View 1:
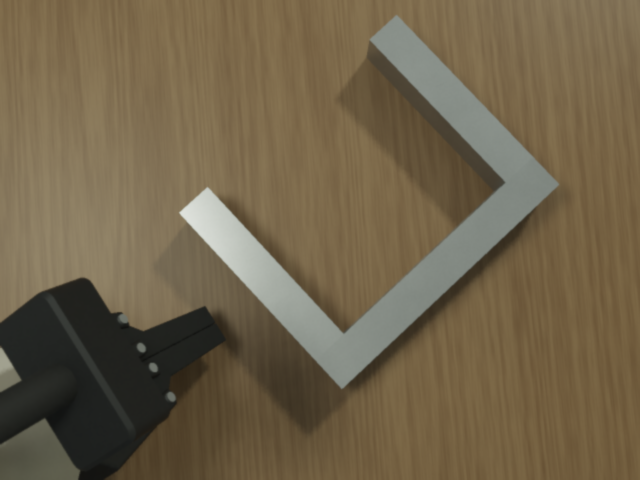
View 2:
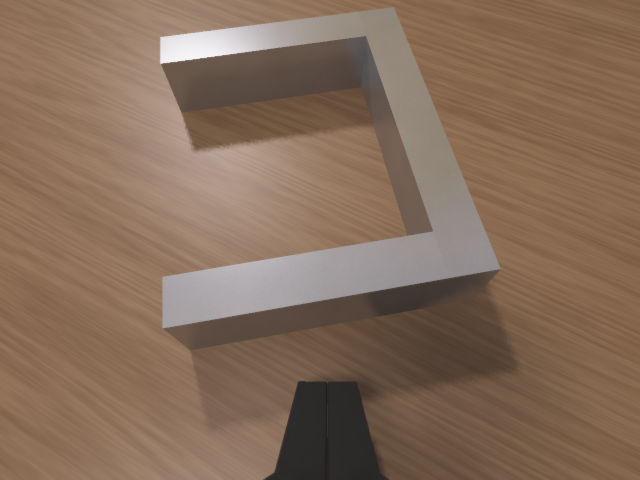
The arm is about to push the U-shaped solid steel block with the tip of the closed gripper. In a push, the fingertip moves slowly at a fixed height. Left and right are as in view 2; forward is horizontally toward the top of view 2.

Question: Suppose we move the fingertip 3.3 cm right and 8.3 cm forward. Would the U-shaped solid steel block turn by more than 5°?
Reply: Yes.

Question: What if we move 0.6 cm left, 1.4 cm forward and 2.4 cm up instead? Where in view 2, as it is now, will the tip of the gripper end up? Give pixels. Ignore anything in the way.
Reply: [308, 353]

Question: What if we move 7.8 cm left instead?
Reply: [97, 411]
